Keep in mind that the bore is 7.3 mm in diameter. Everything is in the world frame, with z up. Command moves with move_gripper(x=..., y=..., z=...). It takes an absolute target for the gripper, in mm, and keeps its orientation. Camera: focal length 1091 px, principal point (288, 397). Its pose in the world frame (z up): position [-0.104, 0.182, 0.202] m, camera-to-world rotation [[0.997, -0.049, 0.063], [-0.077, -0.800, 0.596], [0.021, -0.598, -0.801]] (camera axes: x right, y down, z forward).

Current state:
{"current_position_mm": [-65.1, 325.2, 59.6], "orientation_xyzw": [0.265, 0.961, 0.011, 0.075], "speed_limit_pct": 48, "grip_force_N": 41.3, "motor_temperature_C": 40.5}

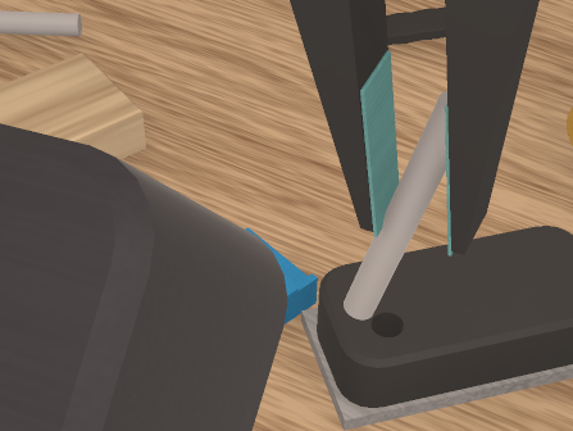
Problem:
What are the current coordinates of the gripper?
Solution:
[-65.1, 325.2, 59.6]
